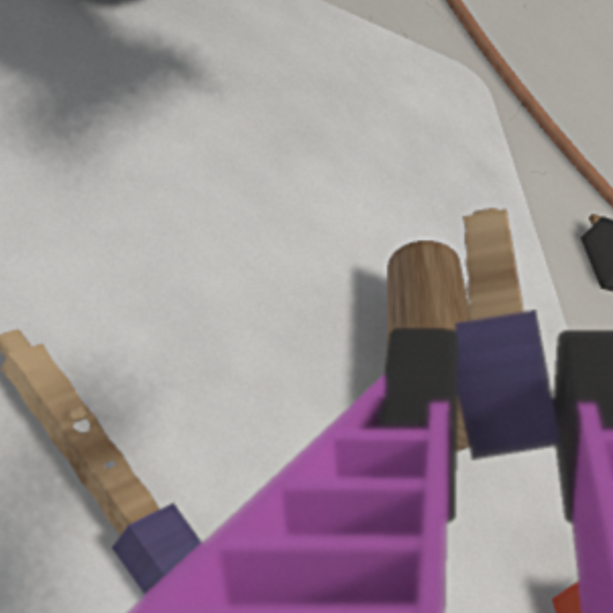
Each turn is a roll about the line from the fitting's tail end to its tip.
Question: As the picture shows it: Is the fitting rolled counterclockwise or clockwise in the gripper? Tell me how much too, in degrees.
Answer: counterclockwise, 11°

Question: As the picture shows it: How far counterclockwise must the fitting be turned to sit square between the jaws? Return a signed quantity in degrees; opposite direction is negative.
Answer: -11
